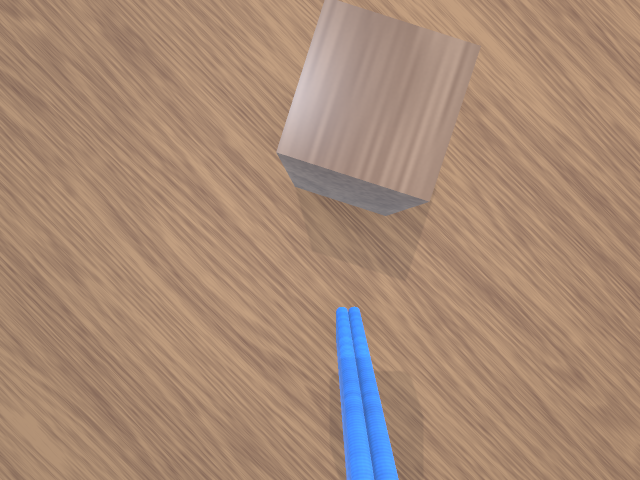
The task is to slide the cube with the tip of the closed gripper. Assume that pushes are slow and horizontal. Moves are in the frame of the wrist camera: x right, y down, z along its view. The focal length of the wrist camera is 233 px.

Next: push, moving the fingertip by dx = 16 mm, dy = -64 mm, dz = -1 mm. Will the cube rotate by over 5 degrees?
Yes.
